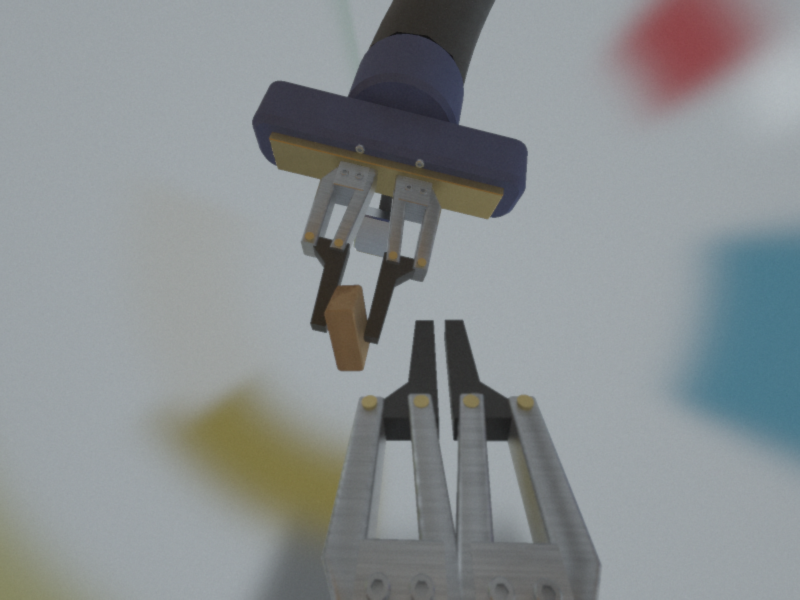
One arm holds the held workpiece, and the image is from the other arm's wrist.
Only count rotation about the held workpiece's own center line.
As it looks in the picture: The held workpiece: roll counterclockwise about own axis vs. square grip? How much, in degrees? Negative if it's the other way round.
+17.0
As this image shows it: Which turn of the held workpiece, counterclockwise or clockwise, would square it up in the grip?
Clockwise
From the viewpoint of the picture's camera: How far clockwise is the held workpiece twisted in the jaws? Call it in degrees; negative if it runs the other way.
-17.0
